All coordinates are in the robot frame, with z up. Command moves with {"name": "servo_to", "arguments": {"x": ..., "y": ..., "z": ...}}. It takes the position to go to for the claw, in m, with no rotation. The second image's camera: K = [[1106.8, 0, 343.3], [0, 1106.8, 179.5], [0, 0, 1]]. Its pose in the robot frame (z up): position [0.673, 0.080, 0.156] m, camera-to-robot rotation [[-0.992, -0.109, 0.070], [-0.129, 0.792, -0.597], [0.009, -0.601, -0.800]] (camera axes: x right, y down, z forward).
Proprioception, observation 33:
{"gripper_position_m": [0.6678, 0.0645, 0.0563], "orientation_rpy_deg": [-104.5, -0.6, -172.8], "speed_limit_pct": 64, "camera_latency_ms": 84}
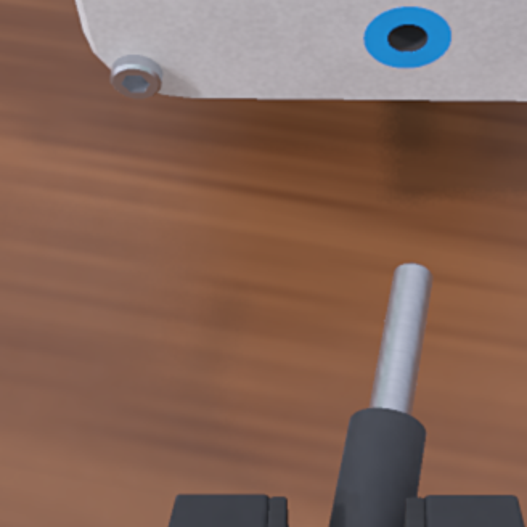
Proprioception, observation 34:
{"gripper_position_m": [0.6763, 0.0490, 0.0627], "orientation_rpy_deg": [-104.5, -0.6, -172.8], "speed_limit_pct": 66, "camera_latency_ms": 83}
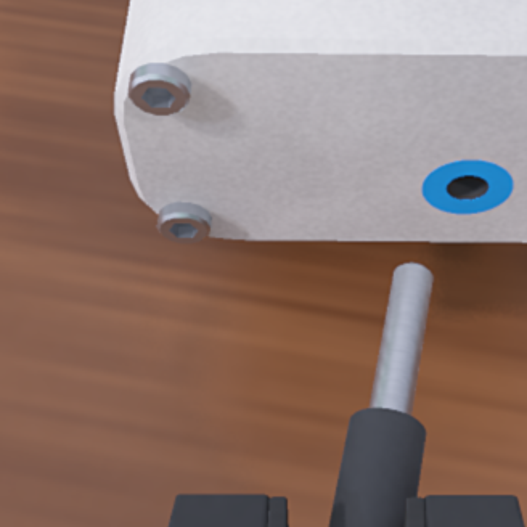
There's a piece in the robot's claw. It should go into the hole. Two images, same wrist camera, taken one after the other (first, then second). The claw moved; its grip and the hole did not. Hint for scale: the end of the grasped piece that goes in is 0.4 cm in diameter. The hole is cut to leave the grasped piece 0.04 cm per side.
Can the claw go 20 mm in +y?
{"name": "servo_to", "arguments": {"x": 0.6763, "y": 0.0690, "z": 0.0627}}

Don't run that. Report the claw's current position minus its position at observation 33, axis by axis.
[0.0085, -0.0155, 0.0064]

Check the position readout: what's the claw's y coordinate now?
0.0490 m
